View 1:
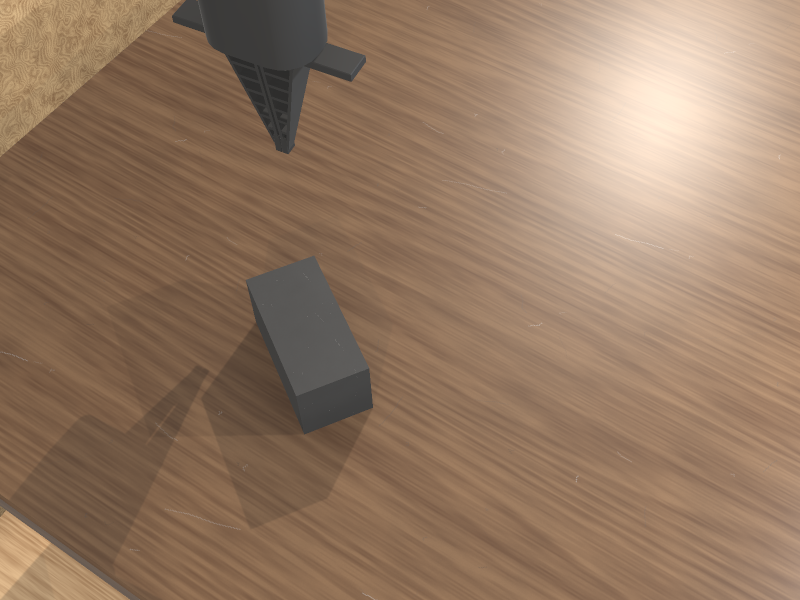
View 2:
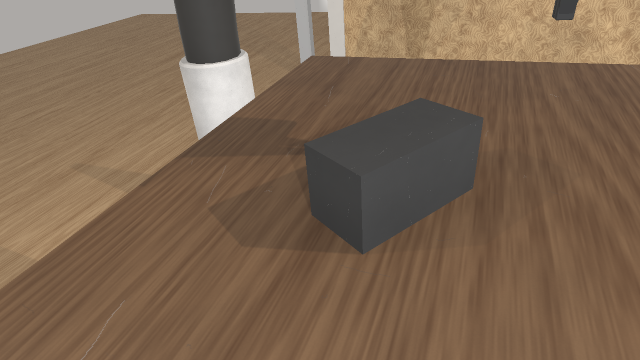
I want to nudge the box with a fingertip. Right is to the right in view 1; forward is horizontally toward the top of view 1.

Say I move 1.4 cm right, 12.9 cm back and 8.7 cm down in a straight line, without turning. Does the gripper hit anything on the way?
Yes
